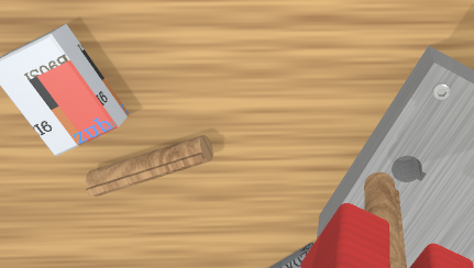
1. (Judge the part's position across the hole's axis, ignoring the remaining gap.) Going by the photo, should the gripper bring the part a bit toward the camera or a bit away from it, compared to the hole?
A bit away from the camera, 3.5 mm.
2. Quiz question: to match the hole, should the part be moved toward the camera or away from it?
Away from it
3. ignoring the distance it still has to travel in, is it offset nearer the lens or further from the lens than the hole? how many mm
nearer the lens, 3.5 mm
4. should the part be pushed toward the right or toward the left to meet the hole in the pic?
toward the right
